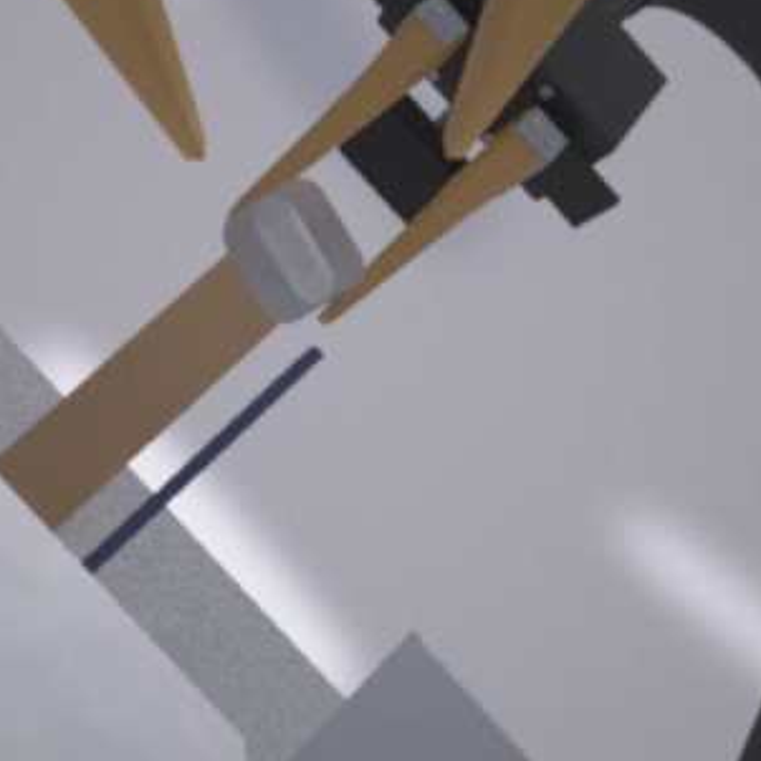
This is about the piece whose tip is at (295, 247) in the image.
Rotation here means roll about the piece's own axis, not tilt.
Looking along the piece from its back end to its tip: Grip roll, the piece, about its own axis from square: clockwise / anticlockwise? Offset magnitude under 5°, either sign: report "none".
Anticlockwise
